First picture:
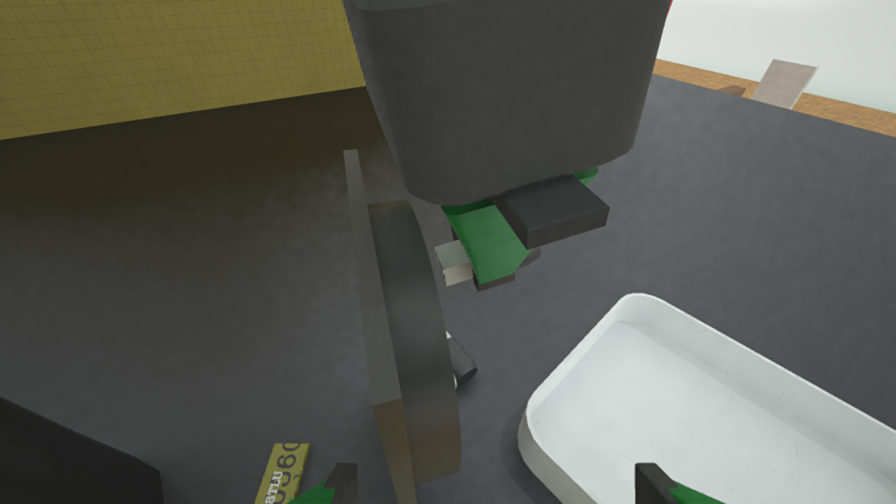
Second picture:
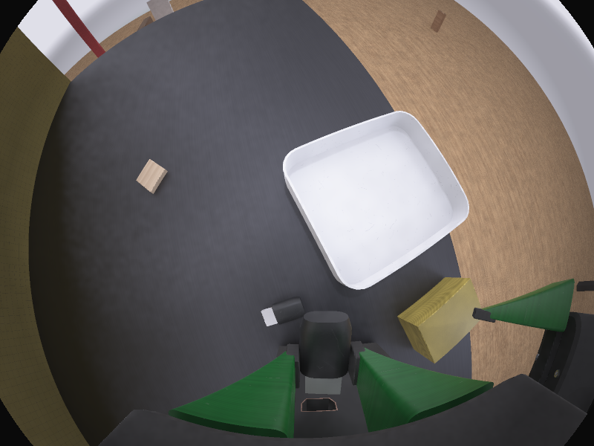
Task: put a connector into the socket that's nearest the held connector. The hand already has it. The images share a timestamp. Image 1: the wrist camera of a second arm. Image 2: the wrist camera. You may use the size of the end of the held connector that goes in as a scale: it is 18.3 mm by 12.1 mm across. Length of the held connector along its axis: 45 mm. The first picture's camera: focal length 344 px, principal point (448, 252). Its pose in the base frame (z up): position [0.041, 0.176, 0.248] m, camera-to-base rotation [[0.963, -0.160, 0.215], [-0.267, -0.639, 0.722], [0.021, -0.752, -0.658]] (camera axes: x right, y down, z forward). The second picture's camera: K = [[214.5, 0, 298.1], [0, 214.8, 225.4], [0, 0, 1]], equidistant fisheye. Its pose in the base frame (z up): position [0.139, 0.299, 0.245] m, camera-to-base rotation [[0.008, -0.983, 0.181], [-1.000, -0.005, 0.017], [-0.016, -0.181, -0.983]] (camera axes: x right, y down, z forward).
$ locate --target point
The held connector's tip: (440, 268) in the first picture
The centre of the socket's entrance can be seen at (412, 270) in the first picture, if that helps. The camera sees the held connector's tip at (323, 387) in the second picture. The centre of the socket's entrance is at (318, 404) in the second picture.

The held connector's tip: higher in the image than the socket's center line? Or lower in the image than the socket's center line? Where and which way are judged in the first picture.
lower
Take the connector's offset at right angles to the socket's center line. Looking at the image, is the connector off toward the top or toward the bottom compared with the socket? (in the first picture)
It's off toward the bottom of the image.
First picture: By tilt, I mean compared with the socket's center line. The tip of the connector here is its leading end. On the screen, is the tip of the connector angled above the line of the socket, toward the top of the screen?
No
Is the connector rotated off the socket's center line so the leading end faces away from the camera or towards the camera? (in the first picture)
away
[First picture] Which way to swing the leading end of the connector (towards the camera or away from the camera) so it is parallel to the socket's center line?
towards
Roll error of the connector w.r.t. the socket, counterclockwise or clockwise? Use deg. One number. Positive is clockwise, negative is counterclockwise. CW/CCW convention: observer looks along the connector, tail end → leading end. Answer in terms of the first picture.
7
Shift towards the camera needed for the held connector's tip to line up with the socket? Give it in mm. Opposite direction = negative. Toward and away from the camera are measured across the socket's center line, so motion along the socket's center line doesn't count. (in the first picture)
-1.4
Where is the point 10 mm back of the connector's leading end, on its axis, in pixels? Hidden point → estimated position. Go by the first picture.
(460, 262)
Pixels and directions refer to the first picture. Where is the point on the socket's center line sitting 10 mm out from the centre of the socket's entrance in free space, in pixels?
(433, 266)
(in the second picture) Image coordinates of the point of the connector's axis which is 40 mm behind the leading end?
(325, 325)
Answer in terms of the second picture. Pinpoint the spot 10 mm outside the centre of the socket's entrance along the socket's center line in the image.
(319, 391)
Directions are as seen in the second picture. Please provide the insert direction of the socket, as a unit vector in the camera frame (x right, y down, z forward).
[-0.01, 0.98, -0.18]
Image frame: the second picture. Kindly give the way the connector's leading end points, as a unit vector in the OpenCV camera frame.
[0.01, 1.00, -0.02]
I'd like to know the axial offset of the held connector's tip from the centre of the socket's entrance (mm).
12.8 mm
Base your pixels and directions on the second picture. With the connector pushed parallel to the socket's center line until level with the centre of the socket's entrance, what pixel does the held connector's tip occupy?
(322, 404)
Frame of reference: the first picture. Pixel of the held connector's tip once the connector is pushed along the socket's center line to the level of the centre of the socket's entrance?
(413, 273)
